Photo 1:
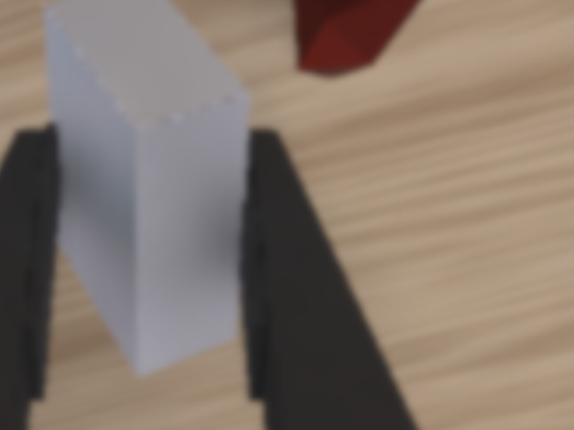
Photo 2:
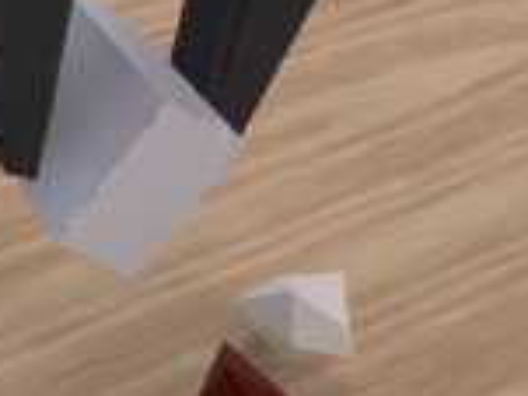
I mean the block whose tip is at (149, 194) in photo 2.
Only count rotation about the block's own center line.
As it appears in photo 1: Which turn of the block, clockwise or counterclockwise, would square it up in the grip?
clockwise
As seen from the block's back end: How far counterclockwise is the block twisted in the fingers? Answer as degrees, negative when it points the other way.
+26
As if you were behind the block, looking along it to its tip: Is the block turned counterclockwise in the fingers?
yes
